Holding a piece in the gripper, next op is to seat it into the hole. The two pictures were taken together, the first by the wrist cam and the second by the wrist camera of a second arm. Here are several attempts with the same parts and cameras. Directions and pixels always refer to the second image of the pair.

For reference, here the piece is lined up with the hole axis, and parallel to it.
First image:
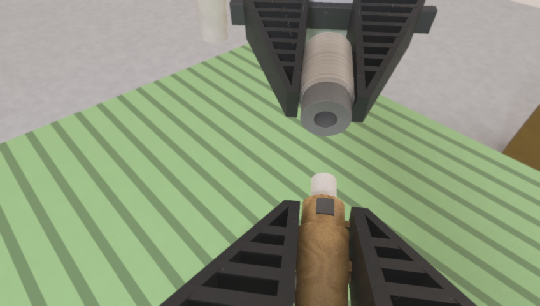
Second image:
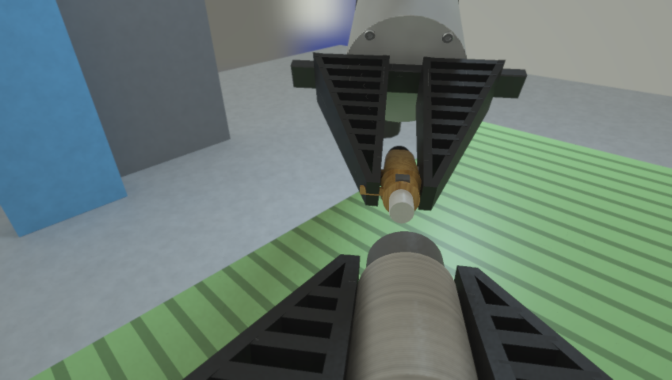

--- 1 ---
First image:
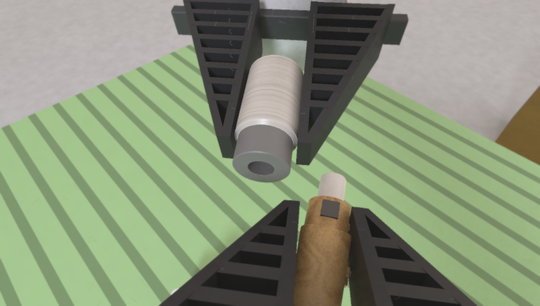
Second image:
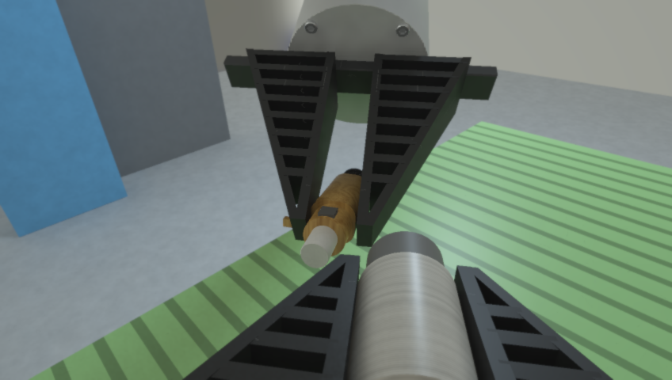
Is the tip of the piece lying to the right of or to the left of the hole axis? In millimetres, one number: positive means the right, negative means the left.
-24

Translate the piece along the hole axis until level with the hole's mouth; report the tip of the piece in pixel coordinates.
(313, 257)

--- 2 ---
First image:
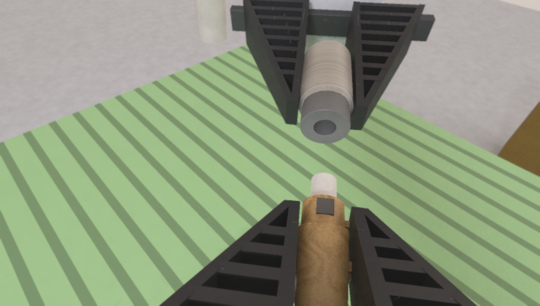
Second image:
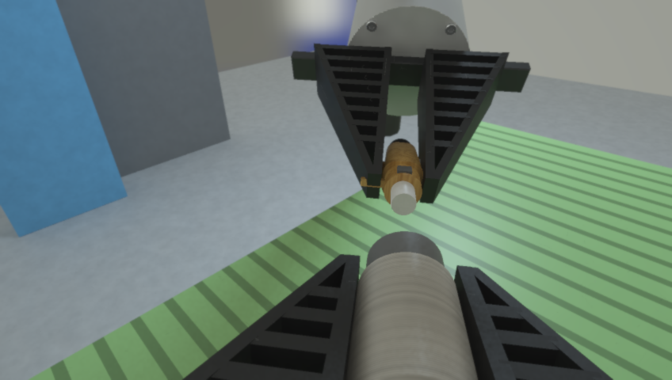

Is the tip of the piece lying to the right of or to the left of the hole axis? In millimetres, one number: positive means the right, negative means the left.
1

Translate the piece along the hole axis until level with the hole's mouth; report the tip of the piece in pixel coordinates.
(406, 251)

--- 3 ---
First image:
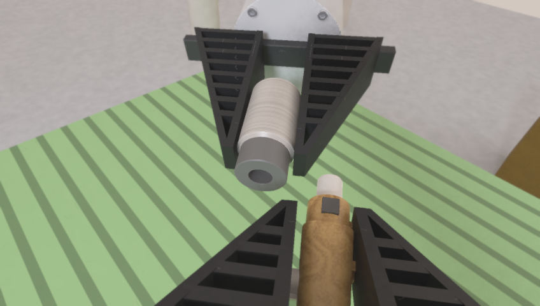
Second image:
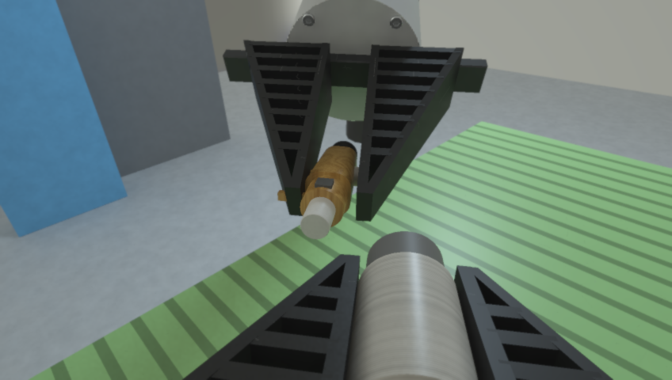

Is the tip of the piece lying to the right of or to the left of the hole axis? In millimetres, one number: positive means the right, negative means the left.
-24

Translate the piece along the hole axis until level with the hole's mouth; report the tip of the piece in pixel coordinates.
(312, 233)

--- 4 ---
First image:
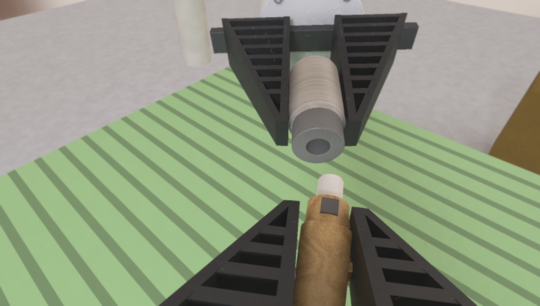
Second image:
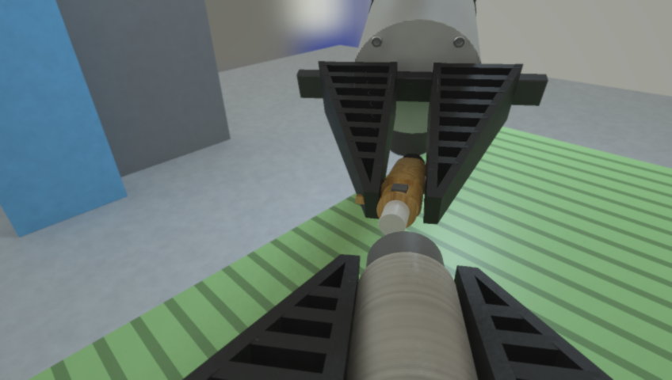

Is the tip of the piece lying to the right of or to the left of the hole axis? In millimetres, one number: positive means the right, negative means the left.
-3

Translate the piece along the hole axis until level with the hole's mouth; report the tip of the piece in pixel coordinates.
(391, 257)

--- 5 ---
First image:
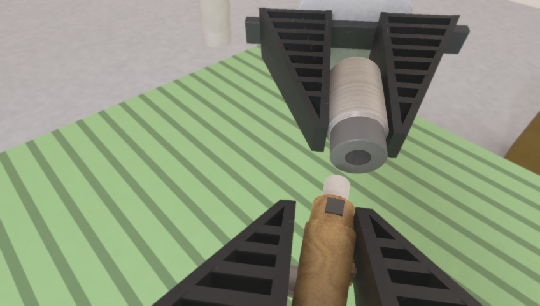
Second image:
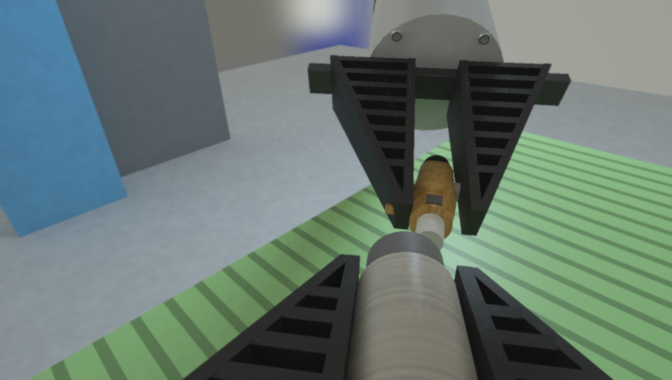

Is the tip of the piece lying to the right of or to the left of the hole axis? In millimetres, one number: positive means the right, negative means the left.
7

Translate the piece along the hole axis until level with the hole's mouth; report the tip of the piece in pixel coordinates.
(432, 265)
